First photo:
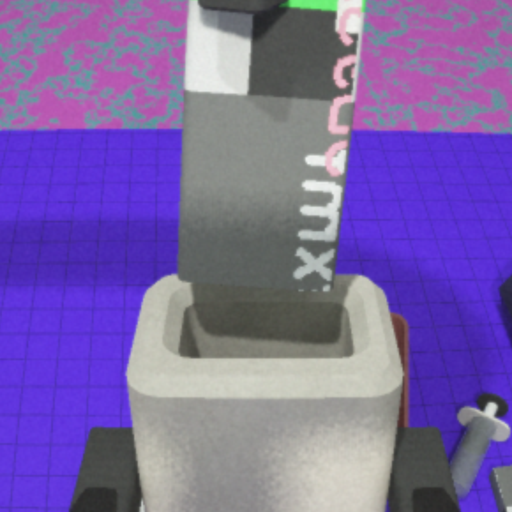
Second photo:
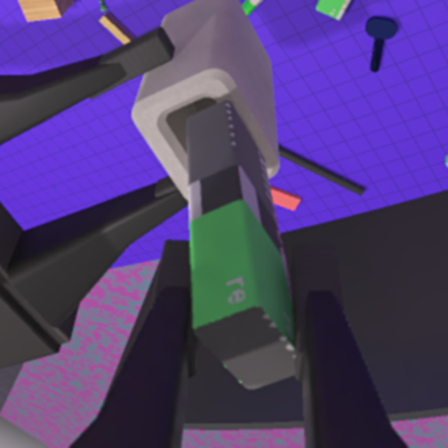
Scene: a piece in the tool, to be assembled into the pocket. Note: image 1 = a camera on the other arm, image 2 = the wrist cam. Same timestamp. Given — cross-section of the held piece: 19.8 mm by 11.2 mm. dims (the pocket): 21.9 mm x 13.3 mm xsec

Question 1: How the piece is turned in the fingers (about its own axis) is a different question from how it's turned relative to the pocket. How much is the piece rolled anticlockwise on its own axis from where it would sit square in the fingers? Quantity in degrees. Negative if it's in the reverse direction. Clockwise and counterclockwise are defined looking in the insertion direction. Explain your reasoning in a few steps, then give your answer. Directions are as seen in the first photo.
Across its tip, its midline runs from [180, 261] to [331, 272]
Square in the fingers, that would run from [191, 247] to [325, 287]
So it's rolled about 27° anticlockwise
So: 27

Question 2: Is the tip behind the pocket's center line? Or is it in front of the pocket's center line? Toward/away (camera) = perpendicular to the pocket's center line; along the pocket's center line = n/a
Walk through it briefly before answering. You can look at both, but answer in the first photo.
The first photo: tip at [256, 267], pocket at [266, 318]
The second photo: tip at [226, 141], pocket at [208, 145]
Let g be the gap along the axis, d the offset away from the first photo's camera, and s the offset to the right in the first photo
s ≈ -1.3 mm
In the first photo it looks 6.7 mm out along the axis: 0.83 g + 0.56 d = 6.7
In the second photo it looks 4.0 mm across the axis (right is positive): 0.83 d + 0.55 s = 4.0
Solving: g = 4.2 mm, d = 5.7 mm
So: behind

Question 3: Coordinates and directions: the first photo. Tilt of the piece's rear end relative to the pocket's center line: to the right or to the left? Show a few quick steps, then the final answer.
Tip at [256, 267]
30 mm back along its center line: [273, 39]
If it were straight, that would be at [254, 42]
The difference has a component of 18.9 px to the right
At about 8.58 px/mm, that's 18.9 / 8.58 = 2.2 mm
Its rear end leans asin(2.2 / 30) = 4° that way, so its tip points to the left
So: right

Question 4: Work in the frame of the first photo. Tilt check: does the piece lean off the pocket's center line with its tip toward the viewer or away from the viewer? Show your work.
Tip at [256, 267]
30 mm back along its center line: [273, 39]
If it were straight, that would be at [254, 42]
The difference has a component of 4.6 px away from the viewer
At about 2.16 px/mm, that's 4.6 / 2.16 = 2.1 mm
Its rear end leans asin(2.1 / 30) = 4° that way, so its tip points toward the viewer
So: toward

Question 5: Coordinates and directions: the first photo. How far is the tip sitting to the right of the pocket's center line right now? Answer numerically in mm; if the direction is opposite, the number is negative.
-1.3

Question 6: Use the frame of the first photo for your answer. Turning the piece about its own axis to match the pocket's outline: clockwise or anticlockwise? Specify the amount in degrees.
1° anticlockwise

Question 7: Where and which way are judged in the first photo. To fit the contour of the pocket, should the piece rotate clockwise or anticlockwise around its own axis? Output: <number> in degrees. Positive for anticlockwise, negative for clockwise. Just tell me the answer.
1
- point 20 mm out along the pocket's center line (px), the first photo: [266, 174]
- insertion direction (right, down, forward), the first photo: [0.00, 0.88, 0.47]
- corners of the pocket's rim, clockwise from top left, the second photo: [161, 119], [211, 97], [254, 168], [205, 188]
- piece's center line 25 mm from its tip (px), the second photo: [235, 211]
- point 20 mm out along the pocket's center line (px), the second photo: [203, 195]
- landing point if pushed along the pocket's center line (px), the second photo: [226, 131]
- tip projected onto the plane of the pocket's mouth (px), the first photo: [256, 294]
